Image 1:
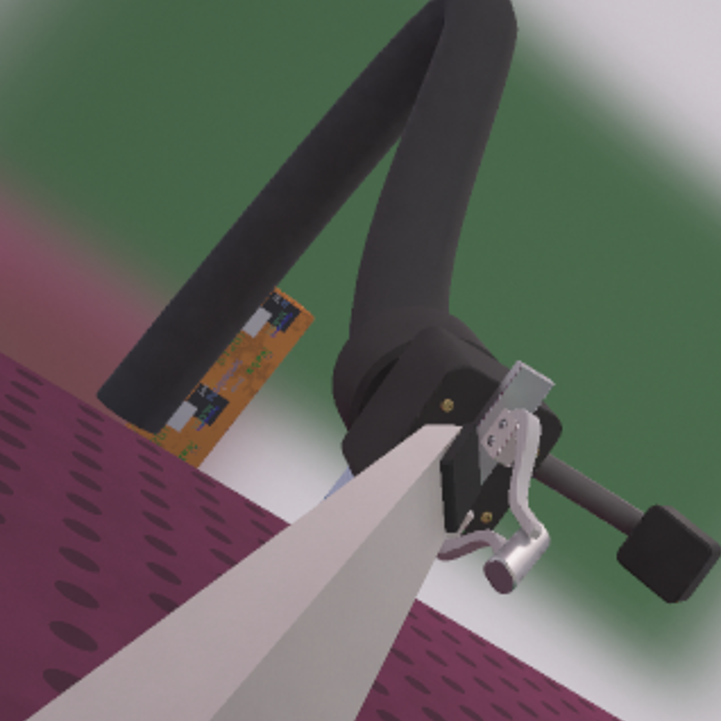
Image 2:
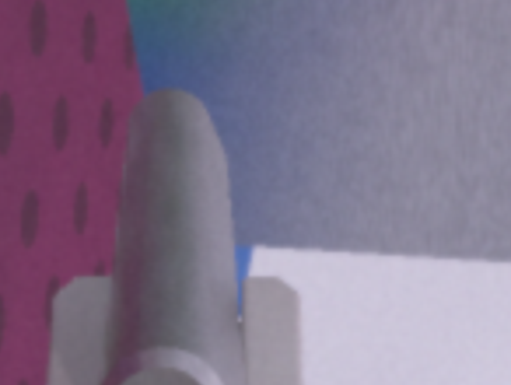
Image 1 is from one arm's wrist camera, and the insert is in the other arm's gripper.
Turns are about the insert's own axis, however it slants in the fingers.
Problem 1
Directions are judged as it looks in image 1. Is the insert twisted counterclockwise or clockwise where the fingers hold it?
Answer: Clockwise
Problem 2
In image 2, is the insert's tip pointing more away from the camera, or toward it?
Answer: Away
